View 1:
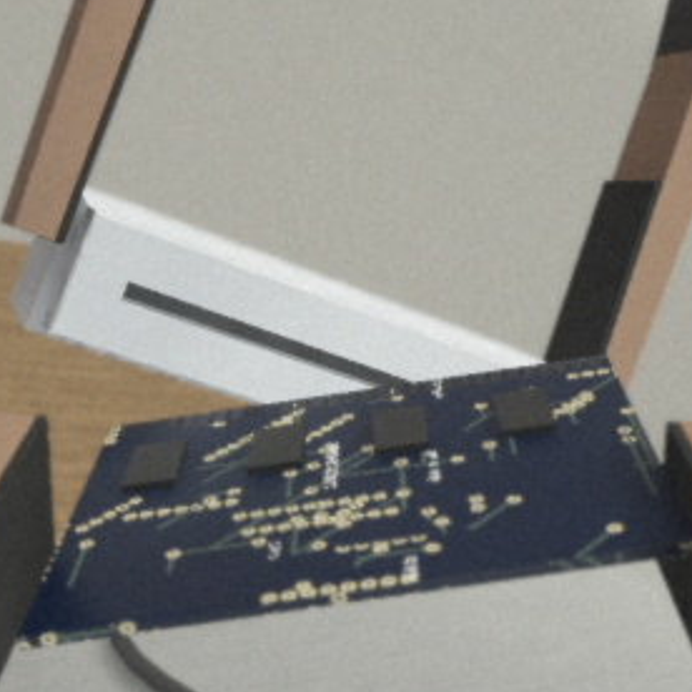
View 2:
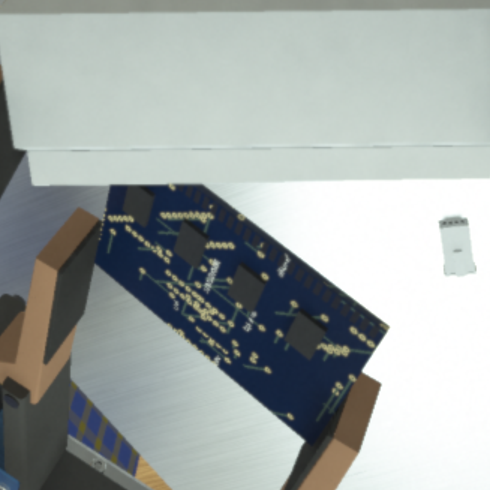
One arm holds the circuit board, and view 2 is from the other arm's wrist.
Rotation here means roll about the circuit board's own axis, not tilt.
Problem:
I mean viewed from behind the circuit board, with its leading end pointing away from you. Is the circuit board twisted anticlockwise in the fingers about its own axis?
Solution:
yes
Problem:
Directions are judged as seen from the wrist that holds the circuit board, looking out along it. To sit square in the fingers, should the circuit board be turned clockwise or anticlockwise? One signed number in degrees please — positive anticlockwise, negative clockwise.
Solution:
-10
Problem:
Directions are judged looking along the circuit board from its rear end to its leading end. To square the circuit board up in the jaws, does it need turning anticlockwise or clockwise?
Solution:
clockwise
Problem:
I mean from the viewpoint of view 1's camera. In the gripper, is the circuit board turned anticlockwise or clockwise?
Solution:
anticlockwise
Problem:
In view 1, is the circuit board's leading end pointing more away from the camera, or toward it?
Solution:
away
